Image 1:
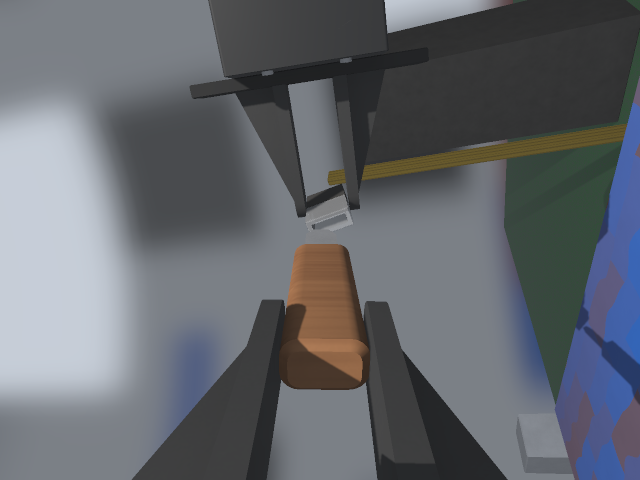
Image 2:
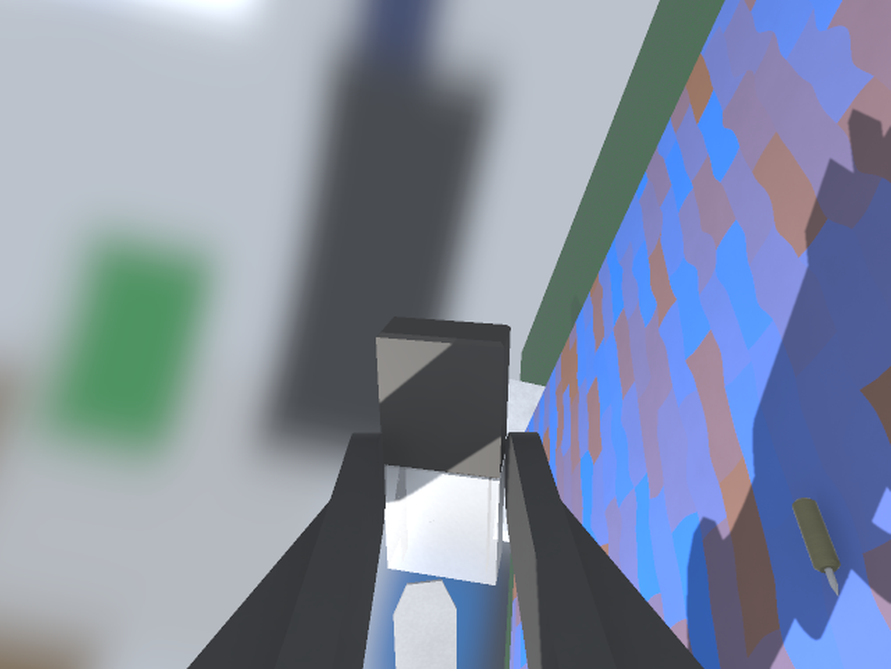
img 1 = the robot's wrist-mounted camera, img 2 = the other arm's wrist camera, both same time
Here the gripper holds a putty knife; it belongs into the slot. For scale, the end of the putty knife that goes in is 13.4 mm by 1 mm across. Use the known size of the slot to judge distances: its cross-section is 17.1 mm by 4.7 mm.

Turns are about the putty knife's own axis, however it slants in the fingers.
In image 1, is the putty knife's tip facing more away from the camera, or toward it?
away
